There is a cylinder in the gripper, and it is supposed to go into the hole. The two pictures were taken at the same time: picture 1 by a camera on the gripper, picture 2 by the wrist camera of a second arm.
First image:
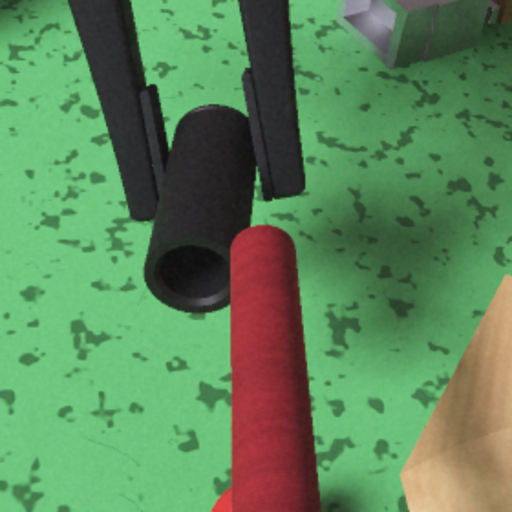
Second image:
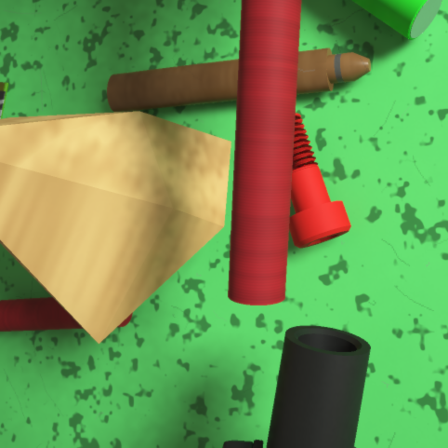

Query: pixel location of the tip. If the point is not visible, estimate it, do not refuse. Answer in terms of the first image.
(262, 251)
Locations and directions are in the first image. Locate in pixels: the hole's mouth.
(194, 276)
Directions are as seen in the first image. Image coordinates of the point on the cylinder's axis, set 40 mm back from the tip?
(274, 465)
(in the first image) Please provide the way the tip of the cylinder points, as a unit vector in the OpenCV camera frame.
[-0.05, -0.42, 0.90]
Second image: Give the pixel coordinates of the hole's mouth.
(328, 339)
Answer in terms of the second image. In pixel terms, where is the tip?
(256, 296)
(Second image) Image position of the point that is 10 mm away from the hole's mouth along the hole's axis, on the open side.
(336, 287)
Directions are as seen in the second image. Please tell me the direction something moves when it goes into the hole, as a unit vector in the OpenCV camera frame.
[-0.17, 0.99, 0.01]
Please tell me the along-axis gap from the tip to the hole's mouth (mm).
8.6 mm
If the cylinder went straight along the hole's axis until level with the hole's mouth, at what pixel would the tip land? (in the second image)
(248, 346)
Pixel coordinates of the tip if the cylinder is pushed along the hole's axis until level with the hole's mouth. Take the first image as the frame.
(266, 214)
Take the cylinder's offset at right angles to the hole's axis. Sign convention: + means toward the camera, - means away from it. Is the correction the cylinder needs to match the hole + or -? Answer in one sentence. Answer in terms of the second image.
The correction is -.
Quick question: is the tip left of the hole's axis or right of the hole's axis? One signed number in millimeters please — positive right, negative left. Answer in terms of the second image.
-13.9
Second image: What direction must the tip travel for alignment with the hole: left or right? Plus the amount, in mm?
right, 13.9 mm
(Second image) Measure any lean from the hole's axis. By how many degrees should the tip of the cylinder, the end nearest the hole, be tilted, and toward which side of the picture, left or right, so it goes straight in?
6° to the left
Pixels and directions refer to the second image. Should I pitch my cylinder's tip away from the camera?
No.
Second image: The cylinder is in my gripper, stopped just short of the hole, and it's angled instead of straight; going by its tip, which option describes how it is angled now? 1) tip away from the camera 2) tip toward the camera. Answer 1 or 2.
1
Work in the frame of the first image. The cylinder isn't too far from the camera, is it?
No, it isn't.
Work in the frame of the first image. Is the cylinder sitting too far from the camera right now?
No
